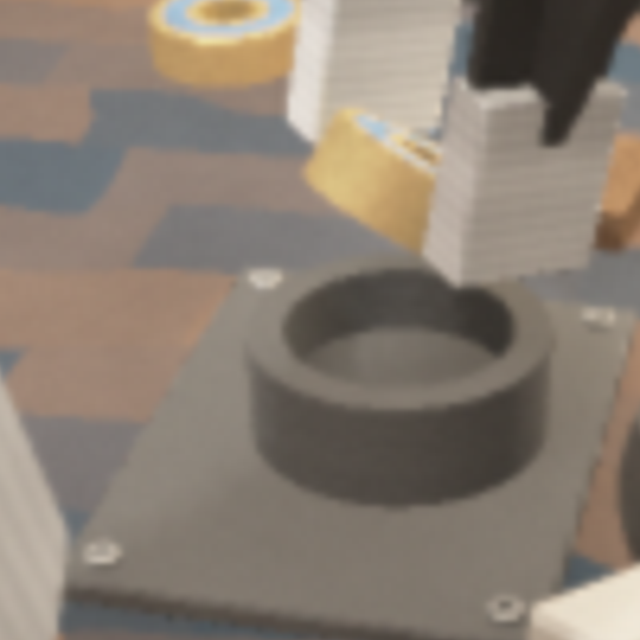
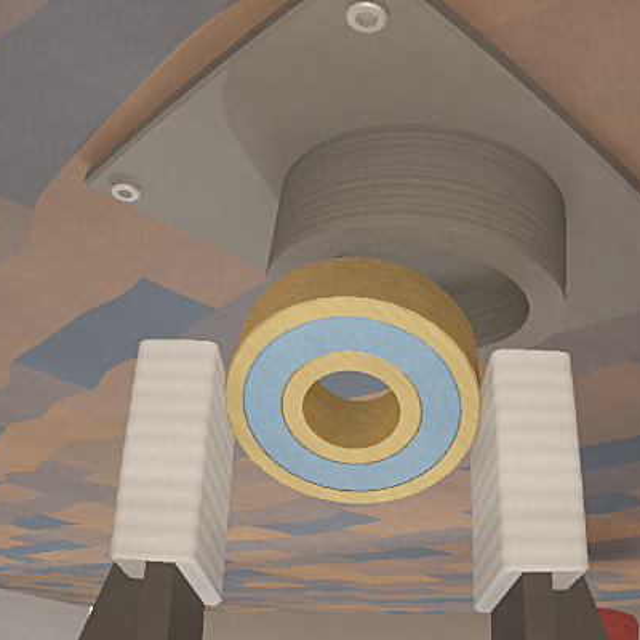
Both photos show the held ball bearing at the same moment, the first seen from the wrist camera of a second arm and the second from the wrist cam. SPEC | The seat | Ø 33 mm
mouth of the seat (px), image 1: [399, 326]
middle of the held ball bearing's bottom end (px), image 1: [403, 224]
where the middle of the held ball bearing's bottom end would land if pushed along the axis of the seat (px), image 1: [403, 296]
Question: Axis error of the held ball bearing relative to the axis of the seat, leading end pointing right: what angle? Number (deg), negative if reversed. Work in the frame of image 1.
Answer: -29.0
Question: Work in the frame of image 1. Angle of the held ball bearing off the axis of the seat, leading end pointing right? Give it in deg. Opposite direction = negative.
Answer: -29.0
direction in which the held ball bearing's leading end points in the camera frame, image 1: [-0.50, 0.82, 0.26]
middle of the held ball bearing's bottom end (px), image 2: [357, 364]
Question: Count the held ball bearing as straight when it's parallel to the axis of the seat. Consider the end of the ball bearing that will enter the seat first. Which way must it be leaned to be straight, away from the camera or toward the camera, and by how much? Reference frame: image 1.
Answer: Away from the camera, 17.1°
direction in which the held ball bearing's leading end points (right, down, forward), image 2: [0.07, -0.63, 0.78]
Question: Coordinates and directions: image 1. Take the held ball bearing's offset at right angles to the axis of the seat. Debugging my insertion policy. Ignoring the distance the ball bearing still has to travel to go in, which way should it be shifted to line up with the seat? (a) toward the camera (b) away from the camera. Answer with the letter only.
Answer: a
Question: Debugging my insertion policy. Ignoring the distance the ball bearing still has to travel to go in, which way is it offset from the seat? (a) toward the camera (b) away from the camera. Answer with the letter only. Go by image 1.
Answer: b
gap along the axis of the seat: 1.2 cm
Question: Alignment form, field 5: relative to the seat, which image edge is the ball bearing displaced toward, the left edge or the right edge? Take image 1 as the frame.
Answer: Right edge
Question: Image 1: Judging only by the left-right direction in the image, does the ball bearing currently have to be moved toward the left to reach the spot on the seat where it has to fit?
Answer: Yes
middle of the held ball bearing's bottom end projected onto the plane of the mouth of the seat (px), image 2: [367, 285]
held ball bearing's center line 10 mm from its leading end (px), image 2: [351, 409]
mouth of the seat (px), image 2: [414, 305]
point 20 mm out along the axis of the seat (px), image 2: [401, 438]
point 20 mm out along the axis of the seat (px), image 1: [398, 199]
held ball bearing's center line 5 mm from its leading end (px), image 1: [420, 194]
